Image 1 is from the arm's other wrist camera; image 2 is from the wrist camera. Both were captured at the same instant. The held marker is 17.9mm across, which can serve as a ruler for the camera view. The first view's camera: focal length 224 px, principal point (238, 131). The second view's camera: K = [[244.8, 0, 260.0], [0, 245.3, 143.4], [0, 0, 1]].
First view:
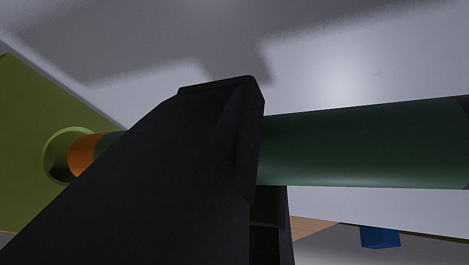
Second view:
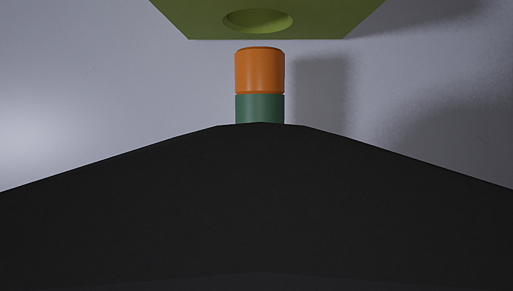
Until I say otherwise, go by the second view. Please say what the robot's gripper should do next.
It's lined up and straight, so push it straight in.
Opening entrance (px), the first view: (77, 156)
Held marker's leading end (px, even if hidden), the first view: (91, 157)
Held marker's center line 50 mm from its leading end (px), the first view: (200, 152)
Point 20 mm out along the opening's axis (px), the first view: (111, 154)
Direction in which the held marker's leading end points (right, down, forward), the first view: [-0.91, 0.07, 0.40]
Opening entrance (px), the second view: (257, 22)
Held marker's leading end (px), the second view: (259, 52)
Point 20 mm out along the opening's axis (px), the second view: (257, 81)
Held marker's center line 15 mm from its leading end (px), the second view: (259, 95)
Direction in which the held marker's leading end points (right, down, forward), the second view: [-0.01, -0.99, -0.13]
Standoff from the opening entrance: 10.1 mm
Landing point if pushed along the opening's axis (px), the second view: (259, 21)
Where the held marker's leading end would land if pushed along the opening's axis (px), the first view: (74, 157)
